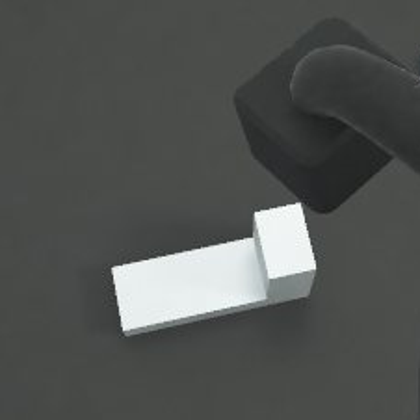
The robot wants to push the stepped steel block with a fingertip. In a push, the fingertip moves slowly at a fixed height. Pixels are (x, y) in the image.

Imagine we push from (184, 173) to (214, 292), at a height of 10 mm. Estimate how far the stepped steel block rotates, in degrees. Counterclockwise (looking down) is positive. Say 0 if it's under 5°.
40
